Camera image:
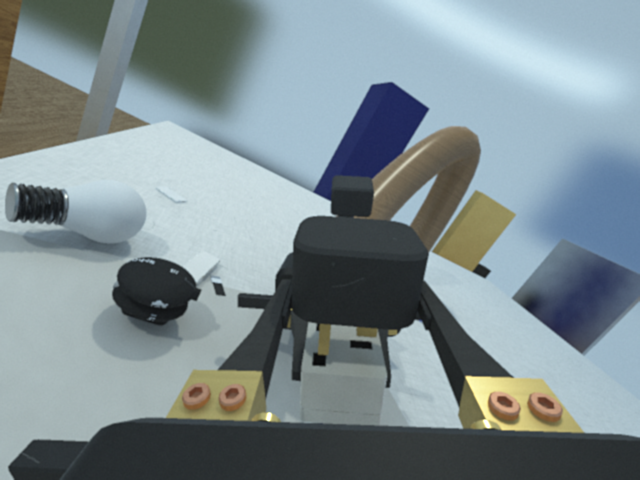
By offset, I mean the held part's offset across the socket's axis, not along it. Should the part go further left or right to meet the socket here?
left
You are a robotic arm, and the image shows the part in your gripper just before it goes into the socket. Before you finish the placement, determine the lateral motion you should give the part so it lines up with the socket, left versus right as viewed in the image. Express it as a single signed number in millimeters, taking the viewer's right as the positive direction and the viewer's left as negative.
-1 mm
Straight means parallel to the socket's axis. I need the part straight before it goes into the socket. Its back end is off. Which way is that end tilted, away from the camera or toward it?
Toward the camera.
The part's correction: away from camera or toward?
Away from the camera.
